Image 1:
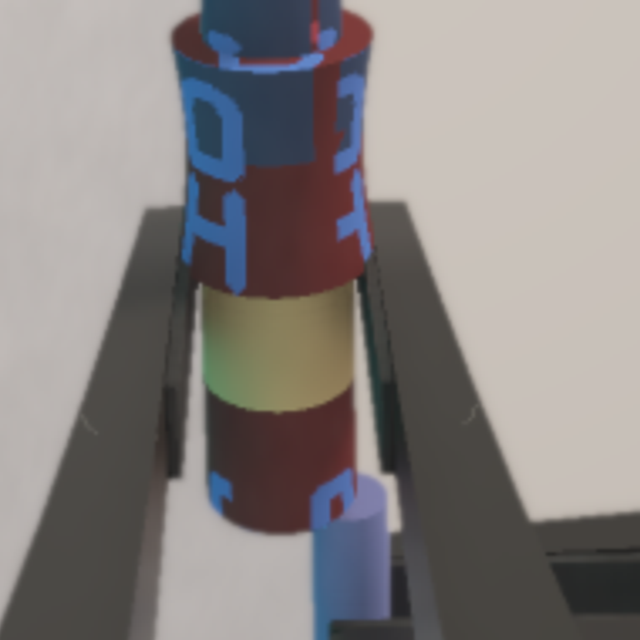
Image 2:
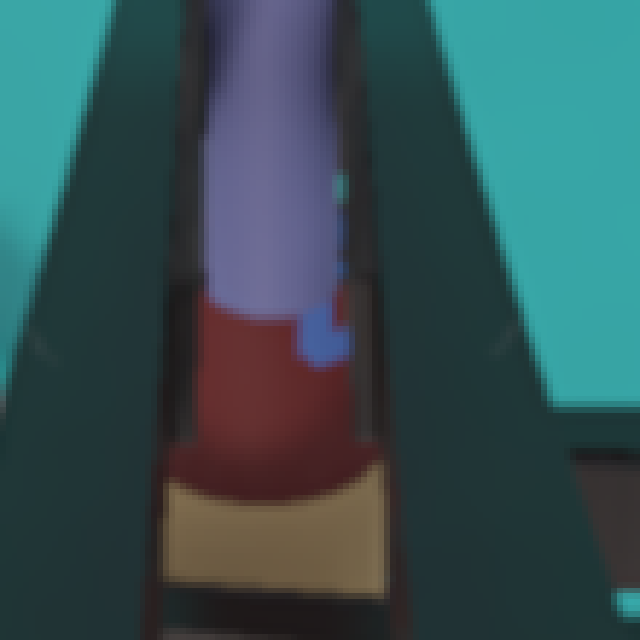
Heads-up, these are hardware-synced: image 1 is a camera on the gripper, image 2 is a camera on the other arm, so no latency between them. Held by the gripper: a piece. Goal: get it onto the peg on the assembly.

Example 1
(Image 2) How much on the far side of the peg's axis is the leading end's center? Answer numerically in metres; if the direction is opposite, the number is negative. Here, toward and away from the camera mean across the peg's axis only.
+0.0059
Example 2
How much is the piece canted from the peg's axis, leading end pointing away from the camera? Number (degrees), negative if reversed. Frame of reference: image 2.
0
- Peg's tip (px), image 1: (349, 495)
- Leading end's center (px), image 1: (281, 489)
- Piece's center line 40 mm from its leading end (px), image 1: (272, 55)
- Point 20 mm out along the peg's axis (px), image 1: (346, 284)
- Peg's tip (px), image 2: (272, 286)
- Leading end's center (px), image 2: (265, 238)
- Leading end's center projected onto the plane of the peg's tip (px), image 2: (265, 235)
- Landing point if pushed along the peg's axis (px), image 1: (281, 490)
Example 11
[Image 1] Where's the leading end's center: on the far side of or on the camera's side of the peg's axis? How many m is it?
Far side, 0.0008 m
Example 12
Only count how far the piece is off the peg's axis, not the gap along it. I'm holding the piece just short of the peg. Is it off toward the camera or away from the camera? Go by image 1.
It's off away from the camera.
